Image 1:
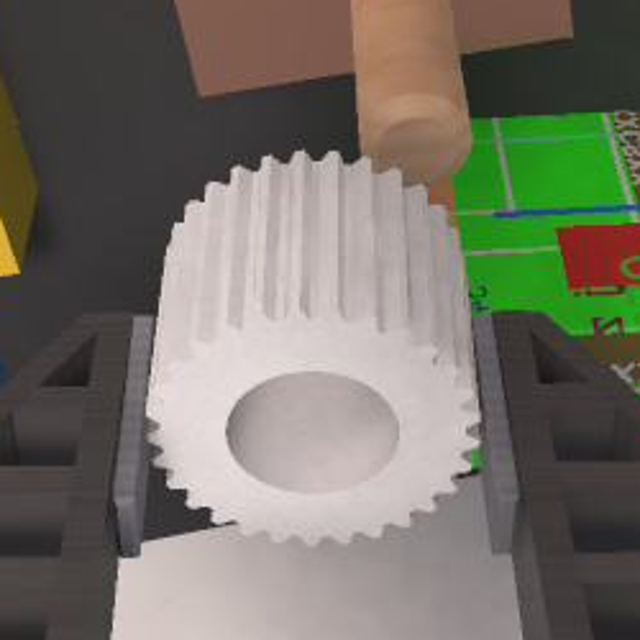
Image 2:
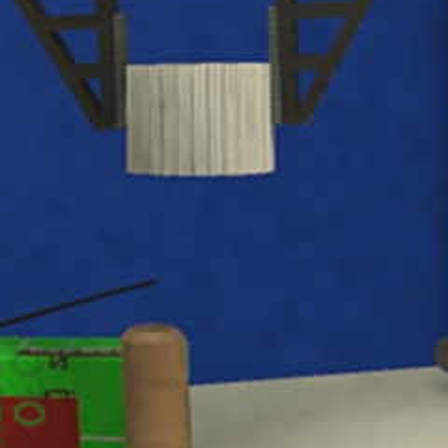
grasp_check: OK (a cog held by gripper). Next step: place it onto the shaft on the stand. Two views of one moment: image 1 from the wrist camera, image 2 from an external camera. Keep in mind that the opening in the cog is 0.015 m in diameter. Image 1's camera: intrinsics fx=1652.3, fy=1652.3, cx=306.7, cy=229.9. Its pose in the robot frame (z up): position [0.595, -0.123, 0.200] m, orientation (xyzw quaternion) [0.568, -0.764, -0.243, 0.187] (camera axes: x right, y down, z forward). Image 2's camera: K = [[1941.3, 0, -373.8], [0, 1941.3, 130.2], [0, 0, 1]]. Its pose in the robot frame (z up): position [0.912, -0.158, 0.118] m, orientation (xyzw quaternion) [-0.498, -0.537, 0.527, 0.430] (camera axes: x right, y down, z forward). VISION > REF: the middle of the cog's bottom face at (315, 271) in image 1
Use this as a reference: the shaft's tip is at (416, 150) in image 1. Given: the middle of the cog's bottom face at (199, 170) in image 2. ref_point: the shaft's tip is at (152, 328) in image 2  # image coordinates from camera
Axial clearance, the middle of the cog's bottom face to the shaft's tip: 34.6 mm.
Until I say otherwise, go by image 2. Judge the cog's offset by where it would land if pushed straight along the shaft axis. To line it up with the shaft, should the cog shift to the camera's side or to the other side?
the other side

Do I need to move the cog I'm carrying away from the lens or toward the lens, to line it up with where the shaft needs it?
I need to move it away from the lens.

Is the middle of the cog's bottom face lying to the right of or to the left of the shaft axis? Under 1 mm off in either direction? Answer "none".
right

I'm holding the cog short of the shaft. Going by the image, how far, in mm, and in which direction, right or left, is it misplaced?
10.9 mm, right

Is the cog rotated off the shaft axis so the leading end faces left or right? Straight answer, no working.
left

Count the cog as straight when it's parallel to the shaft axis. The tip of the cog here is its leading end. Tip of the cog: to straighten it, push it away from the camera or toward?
Away

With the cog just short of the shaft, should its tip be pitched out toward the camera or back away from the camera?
Back away from the camera
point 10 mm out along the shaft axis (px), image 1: (422, 199)
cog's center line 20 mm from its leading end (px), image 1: (312, 419)
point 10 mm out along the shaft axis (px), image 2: (150, 281)
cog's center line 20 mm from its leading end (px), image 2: (198, 73)
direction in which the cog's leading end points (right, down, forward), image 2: [0.02, 1.00, 0.04]
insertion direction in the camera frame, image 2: [0.06, 1.00, 0.07]
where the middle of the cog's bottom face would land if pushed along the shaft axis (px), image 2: (206, 336)
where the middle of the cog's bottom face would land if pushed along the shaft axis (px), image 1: (311, 88)

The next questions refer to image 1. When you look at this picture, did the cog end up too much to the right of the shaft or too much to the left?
left

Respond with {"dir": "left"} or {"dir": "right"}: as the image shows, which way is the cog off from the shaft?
{"dir": "left"}
